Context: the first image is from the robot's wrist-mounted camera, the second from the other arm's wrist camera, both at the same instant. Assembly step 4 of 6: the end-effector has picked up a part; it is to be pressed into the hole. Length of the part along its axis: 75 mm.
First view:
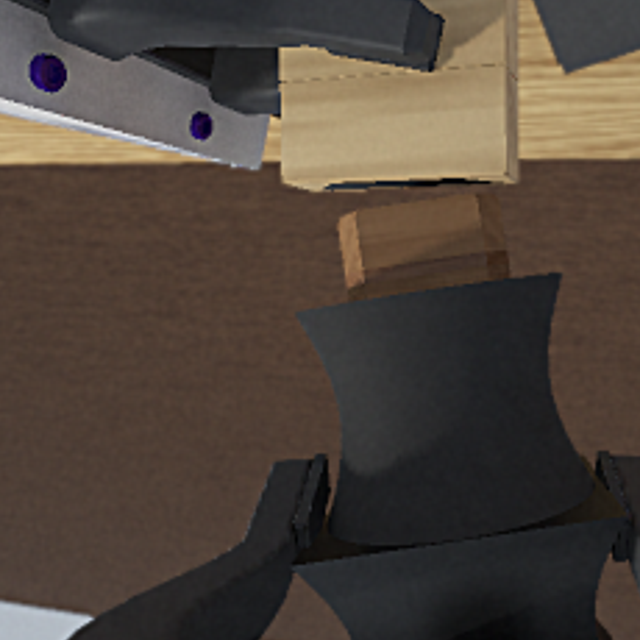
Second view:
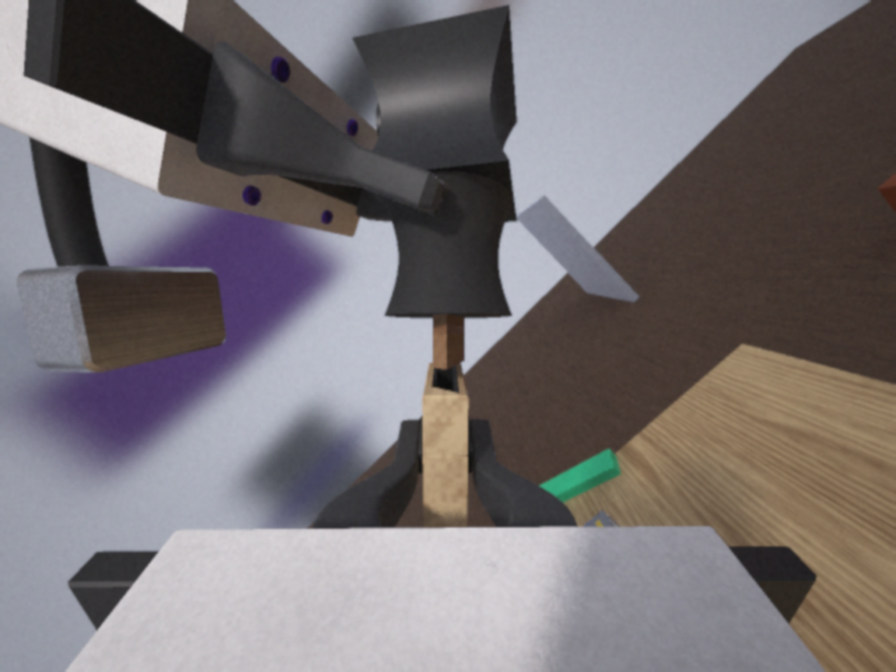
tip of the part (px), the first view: [416, 203]
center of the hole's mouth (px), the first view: [401, 183]
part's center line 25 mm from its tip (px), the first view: [441, 372]
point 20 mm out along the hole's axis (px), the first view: [403, 321]
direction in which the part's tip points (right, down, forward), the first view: [-0.15, -0.99, 0.00]
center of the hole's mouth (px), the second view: [445, 376]
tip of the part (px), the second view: [449, 364]
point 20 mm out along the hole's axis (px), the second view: [444, 302]
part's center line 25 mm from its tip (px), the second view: [448, 273]
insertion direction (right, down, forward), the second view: [0.00, 0.99, 0.16]
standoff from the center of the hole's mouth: 0.0028 m
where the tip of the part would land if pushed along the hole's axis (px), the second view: [449, 374]
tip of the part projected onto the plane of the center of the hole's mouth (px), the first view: [416, 184]
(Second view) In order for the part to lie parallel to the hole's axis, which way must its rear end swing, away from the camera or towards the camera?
towards
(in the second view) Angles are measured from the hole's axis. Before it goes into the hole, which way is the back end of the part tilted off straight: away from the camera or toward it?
The back end is tilted 8° away from the camera.
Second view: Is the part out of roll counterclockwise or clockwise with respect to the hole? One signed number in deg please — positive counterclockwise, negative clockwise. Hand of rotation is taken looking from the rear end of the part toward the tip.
-14
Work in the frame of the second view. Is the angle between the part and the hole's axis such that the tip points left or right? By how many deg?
0°
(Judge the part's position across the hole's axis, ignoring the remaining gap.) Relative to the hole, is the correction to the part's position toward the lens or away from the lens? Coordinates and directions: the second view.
Toward the lens
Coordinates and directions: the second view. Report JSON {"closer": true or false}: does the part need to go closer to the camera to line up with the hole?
{"closer": true}
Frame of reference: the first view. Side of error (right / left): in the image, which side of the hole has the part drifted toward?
Right
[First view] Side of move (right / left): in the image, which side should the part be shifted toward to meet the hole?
Left
